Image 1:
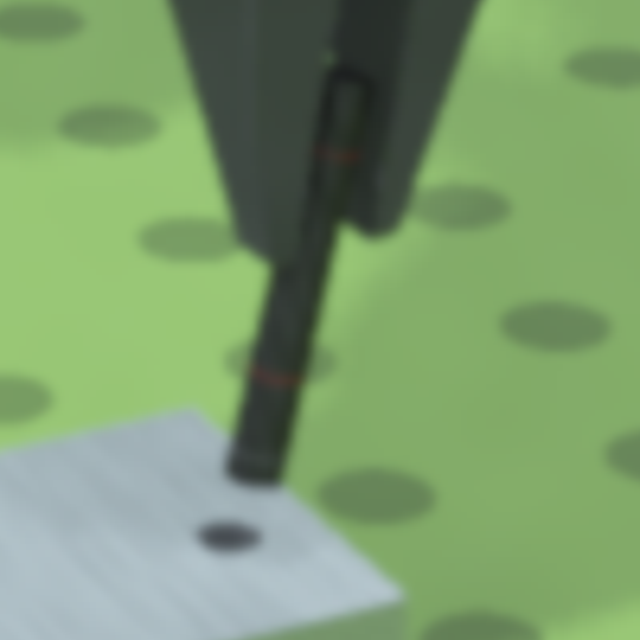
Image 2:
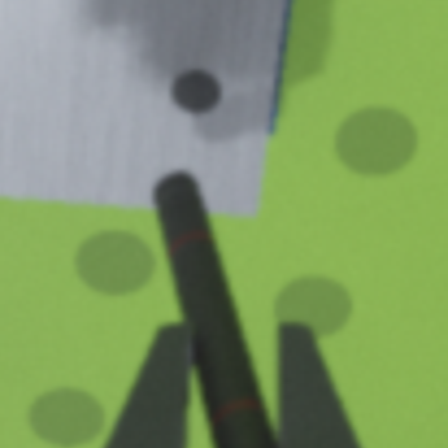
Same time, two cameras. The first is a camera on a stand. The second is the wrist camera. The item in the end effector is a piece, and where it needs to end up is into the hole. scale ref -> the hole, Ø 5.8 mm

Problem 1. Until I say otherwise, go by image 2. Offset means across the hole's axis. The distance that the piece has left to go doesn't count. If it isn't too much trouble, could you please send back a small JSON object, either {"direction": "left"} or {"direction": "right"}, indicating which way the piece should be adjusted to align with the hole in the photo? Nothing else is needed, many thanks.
{"direction": "right"}
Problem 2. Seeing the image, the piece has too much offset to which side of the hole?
The left
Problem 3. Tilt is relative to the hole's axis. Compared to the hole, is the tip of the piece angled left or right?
Left.
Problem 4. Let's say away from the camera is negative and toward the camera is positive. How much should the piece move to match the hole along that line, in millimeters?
+6 mm
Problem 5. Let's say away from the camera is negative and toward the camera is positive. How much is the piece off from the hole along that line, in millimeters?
-6 mm
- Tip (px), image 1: (252, 478)
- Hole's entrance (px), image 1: (228, 537)
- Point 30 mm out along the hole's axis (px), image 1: (235, 218)
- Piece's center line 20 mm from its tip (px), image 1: (304, 255)
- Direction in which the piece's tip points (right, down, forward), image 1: [-0.21, 0.89, 0.40]
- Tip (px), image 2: (176, 191)
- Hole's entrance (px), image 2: (196, 92)
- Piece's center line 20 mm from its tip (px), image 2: (215, 338)
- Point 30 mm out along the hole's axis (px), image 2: (181, 299)
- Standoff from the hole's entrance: 9 mm
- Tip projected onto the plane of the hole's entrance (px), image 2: (180, 138)
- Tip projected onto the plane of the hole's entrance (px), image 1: (250, 571)
